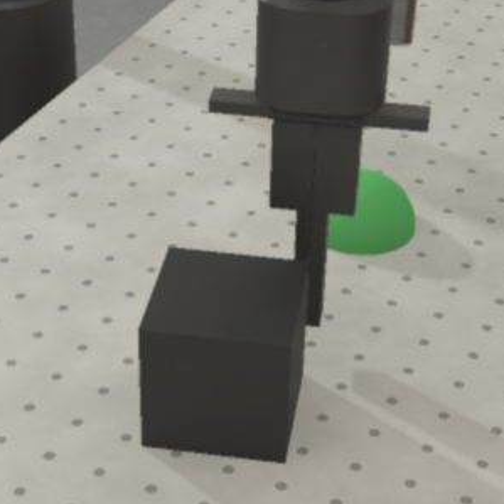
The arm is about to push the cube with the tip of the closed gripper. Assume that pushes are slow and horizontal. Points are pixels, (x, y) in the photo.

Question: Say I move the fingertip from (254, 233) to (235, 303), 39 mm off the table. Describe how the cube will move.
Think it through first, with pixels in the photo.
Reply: In the photo, it goes mostly down.
The center of mass is at (226, 353). Projected to the push's height, it's at (226, 332).
The push's line passes through the center of mass.
Pushing down, through the center of mass, slides it with almost no turn.
Answer: It slides along with almost no turn.
